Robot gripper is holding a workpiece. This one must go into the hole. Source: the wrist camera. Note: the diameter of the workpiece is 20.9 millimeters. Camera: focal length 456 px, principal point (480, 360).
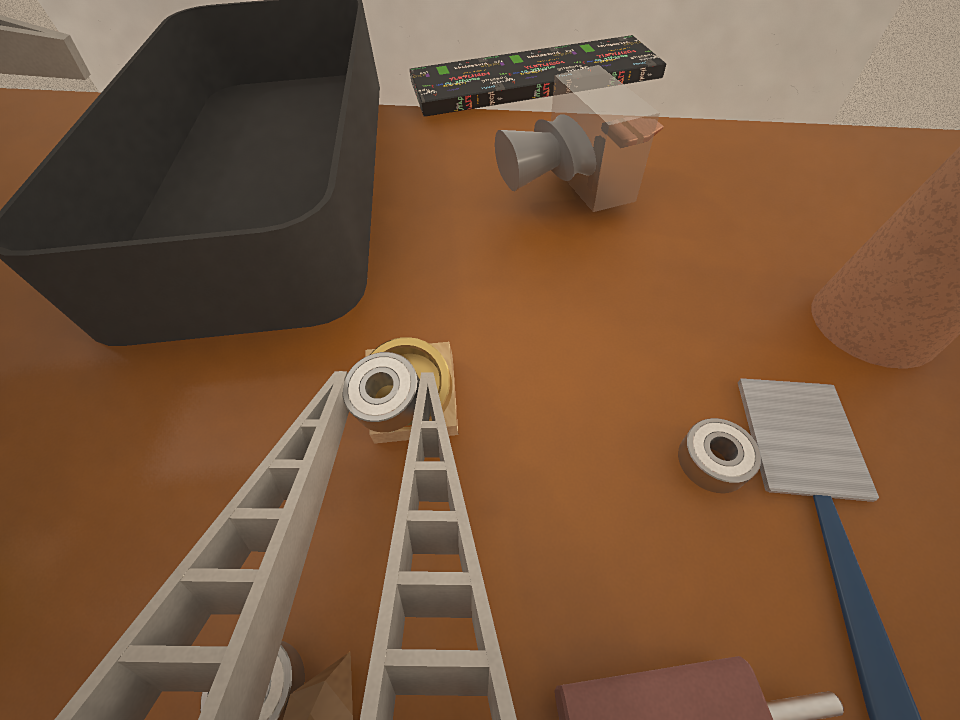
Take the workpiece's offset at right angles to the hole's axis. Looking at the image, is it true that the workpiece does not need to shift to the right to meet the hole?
No
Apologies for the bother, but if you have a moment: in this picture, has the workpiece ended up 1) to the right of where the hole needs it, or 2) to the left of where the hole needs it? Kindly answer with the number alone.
2
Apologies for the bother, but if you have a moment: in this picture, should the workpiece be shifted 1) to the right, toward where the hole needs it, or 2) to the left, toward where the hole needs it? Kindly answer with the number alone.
1
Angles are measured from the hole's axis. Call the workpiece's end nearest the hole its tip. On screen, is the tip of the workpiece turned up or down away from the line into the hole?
down
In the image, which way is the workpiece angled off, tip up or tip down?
Tip down
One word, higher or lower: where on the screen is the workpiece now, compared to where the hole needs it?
lower
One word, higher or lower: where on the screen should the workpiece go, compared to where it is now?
higher
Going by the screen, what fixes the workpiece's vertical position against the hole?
Bring it higher
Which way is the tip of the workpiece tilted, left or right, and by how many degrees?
Right, 6 degrees
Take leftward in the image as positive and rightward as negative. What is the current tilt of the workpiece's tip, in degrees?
-6°
